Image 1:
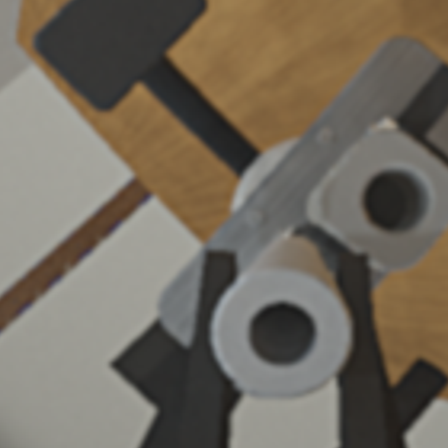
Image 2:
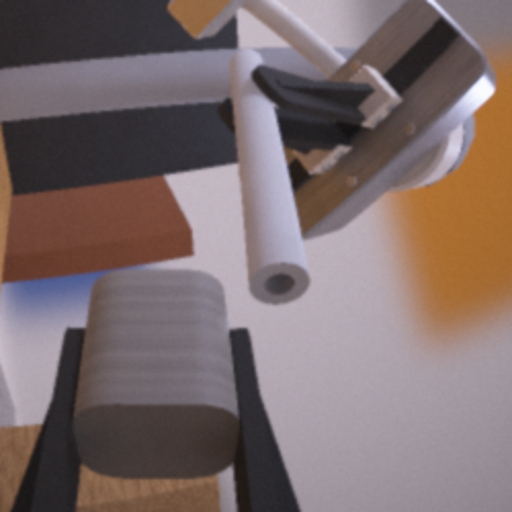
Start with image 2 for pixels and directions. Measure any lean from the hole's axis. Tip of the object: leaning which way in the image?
Left
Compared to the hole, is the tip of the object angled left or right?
Left.
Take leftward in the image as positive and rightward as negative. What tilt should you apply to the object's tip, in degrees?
-4°
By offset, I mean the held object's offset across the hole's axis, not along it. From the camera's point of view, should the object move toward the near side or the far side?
Toward the far side.
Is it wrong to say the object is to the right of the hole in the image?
No
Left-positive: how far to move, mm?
24 mm
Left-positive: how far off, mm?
-24 mm
